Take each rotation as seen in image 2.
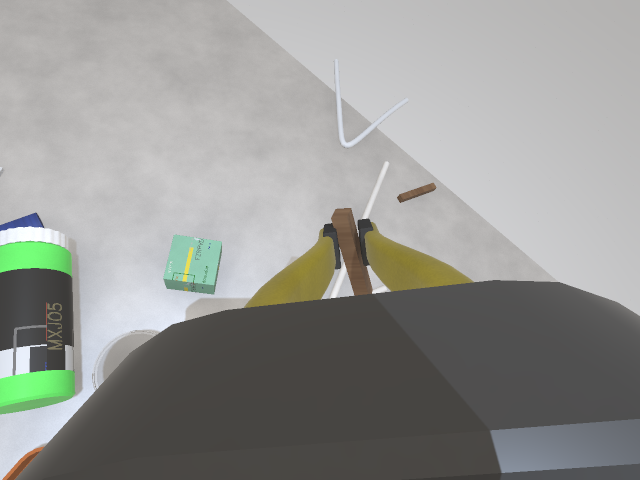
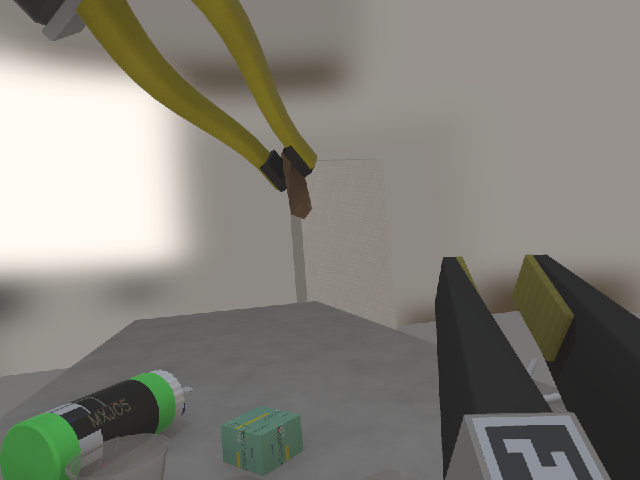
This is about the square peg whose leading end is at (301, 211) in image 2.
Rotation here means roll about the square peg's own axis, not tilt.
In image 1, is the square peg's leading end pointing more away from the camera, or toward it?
away
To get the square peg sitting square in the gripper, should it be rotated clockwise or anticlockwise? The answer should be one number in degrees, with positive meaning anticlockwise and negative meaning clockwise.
-19
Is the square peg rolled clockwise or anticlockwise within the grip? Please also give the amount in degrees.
19° anticlockwise
